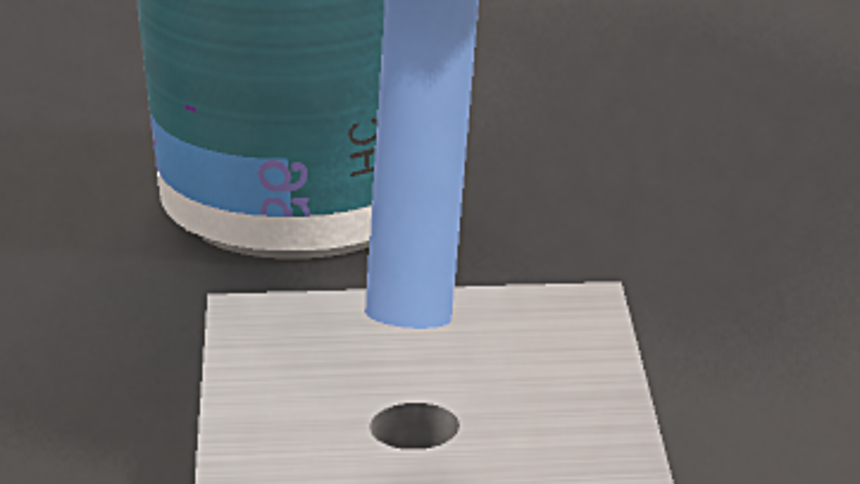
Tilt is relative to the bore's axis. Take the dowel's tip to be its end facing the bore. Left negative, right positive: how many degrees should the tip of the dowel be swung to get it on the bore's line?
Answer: 6.4°
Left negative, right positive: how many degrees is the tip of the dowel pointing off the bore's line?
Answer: -6.4°
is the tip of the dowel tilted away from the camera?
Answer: no
